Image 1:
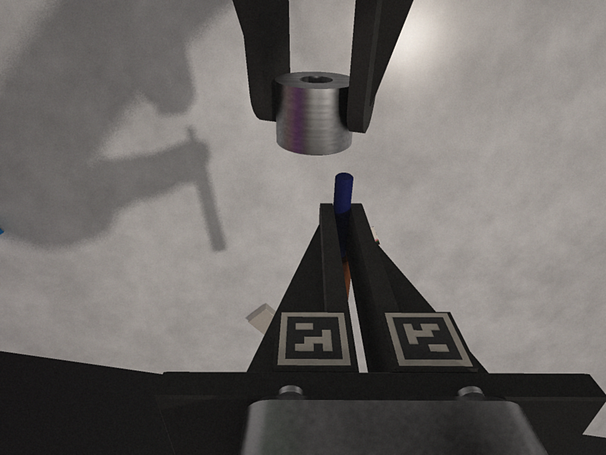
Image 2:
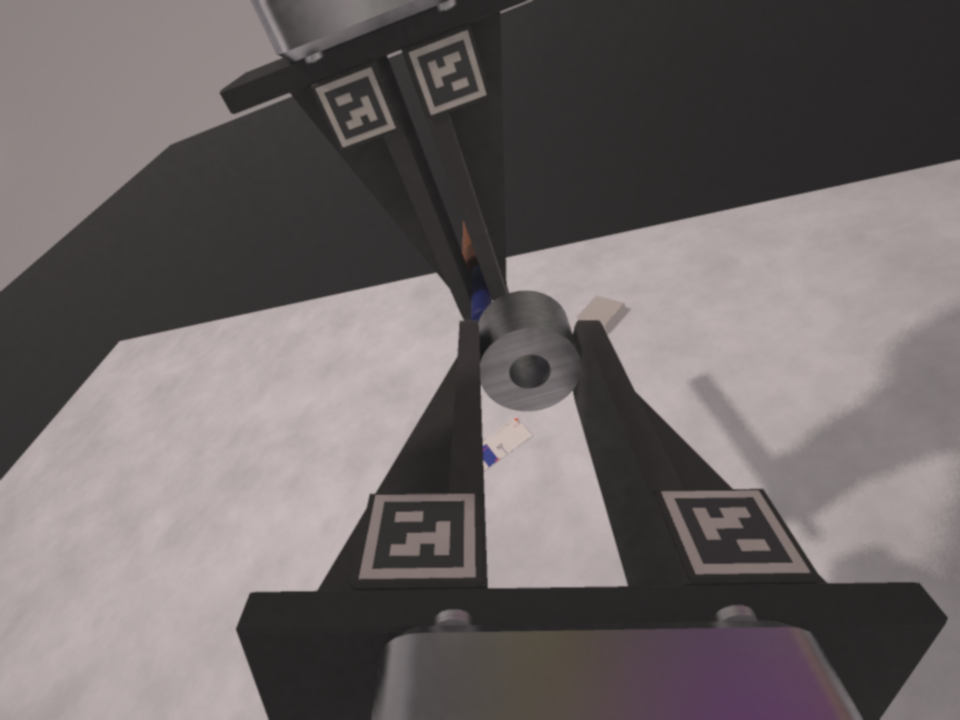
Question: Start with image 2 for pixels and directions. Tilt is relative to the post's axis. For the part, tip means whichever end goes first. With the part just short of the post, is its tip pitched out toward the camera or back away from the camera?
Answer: Out toward the camera

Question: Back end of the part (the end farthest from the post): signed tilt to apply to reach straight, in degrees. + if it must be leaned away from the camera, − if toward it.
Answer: -3.8°

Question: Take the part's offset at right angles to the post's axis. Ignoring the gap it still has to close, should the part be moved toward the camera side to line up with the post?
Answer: No

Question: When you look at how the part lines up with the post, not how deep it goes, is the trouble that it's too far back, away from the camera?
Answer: No

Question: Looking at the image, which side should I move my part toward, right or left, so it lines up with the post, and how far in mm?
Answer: Left, 11.3 mm
